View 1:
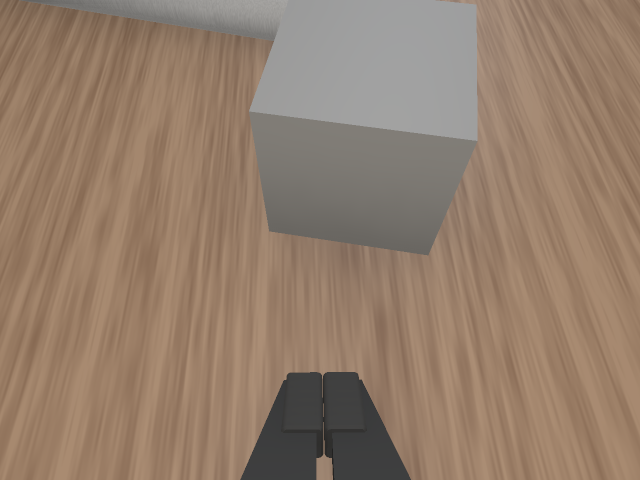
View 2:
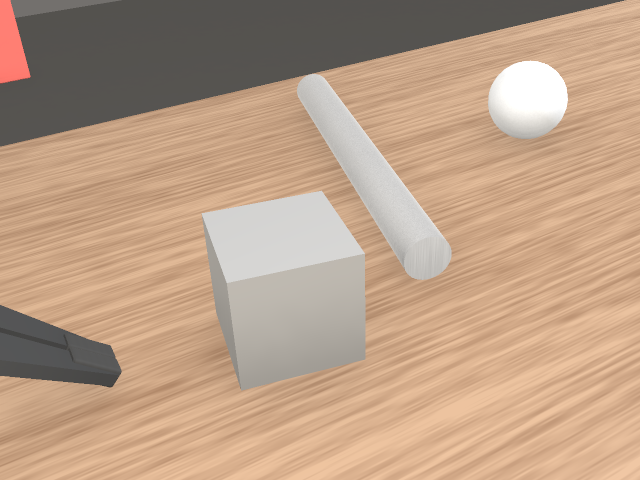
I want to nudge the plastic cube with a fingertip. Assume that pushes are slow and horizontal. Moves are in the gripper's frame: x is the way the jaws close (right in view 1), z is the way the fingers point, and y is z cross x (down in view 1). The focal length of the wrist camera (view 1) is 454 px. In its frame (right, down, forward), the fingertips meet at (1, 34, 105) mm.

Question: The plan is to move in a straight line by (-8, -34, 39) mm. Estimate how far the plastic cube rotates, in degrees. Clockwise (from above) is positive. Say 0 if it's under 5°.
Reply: 15

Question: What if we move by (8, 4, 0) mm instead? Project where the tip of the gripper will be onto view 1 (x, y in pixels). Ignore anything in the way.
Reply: (356, 400)

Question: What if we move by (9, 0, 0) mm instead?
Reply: (360, 385)

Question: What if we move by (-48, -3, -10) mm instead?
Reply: (91, 405)
